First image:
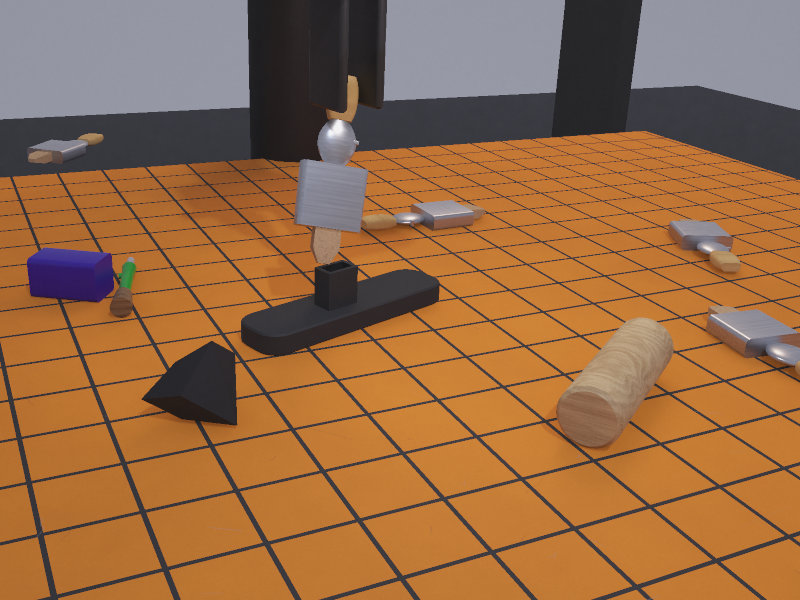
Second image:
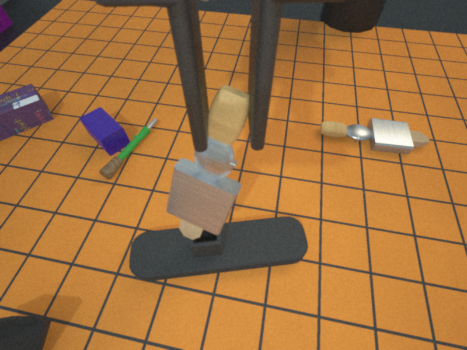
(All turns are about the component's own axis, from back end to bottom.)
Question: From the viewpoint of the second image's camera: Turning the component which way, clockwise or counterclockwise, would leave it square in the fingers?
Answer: Counterclockwise
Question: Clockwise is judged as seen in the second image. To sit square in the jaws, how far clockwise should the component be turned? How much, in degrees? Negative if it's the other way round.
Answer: -19
